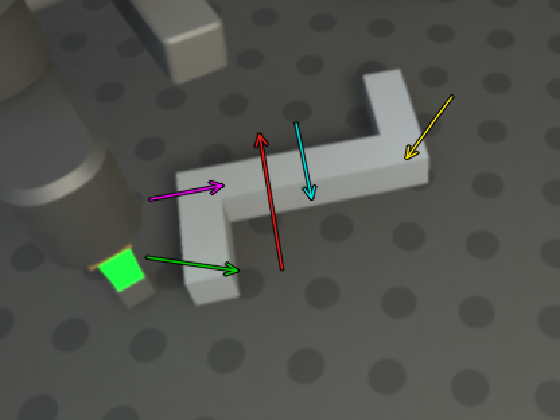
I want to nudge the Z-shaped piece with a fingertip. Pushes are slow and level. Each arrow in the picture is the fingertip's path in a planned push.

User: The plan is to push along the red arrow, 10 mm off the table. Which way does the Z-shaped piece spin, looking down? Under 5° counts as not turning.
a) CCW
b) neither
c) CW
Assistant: c
